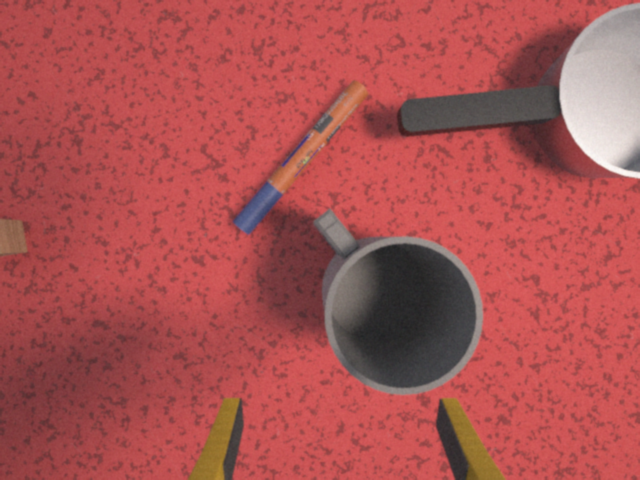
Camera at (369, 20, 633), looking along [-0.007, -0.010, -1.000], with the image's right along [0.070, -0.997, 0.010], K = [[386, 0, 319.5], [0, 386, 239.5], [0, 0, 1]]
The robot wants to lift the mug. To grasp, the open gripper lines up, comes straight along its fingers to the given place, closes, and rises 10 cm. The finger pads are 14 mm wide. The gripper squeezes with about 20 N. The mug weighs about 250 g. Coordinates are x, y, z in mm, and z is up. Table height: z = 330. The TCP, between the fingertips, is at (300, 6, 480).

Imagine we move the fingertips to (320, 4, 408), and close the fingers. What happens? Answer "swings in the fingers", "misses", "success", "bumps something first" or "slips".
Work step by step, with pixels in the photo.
Open fingertips: (272, 321) and (404, 322)
Their height above the table: 78 mm
Way in: clear.
The fingers overlap it by 25 mm from their tips.
Width at the pads: 11 mm
Once gripped, the pads press on it about 10° from head-on.
Weight: about 250 g
Center of mass: (379, 291)
The pads can hold that.
Answer: success

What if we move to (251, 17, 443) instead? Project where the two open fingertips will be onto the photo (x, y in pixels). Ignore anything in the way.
(228, 476) and (384, 476)

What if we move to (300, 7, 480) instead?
(239, 411) and (433, 411)

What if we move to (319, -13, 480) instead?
(293, 366) and (487, 367)

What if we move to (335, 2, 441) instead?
(270, 306) and (424, 307)

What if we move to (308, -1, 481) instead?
(261, 394) and (456, 395)

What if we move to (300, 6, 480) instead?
(243, 412) and (437, 412)

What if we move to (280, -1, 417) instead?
(273, 397) and (410, 397)
